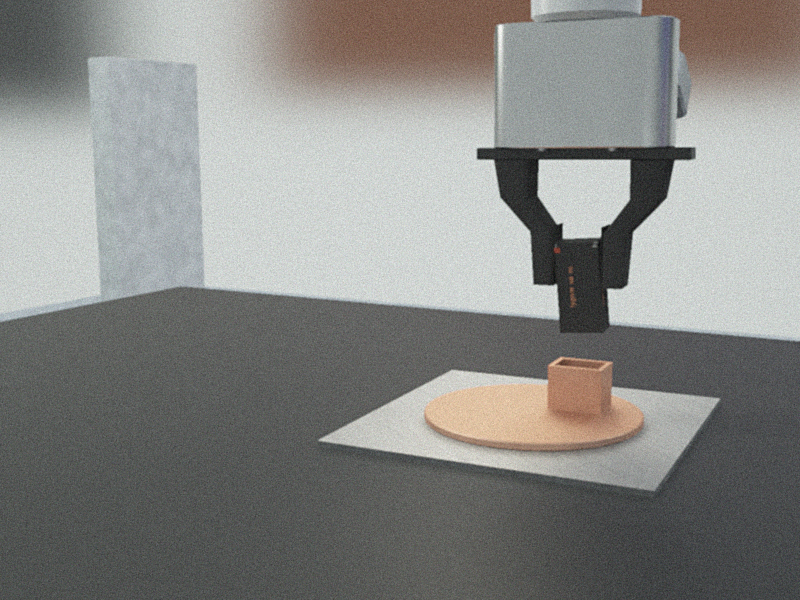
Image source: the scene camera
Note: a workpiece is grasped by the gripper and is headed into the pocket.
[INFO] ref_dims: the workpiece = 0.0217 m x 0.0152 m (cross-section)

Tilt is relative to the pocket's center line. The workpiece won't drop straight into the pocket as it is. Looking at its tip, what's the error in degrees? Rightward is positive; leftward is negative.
+5°

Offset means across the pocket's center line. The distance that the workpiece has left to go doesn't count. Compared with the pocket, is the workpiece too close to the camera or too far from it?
Too close

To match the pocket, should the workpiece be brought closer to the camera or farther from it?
Farther

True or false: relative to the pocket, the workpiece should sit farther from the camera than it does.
True

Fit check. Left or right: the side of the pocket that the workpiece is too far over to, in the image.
Right

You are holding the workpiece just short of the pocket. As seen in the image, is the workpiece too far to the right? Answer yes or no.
Yes
